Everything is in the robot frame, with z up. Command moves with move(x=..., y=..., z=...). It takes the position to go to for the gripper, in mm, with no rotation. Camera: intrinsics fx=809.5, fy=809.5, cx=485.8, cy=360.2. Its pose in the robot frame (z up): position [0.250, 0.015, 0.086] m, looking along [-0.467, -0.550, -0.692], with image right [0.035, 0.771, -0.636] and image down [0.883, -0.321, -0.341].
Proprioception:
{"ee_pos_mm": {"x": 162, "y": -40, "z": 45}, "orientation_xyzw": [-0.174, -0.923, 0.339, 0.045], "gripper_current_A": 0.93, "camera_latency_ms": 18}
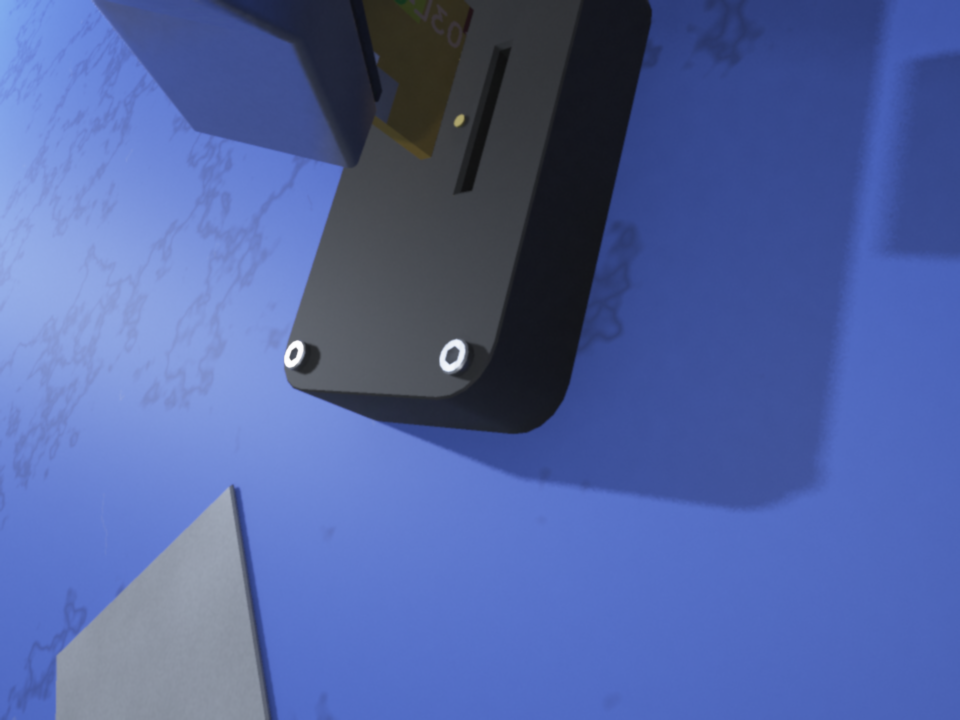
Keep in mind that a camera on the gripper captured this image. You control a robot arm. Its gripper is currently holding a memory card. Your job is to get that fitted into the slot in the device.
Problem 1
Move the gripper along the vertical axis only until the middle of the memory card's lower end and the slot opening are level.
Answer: move(x=162, y=-40, z=37)
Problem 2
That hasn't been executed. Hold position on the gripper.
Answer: move(x=162, y=-40, z=45)
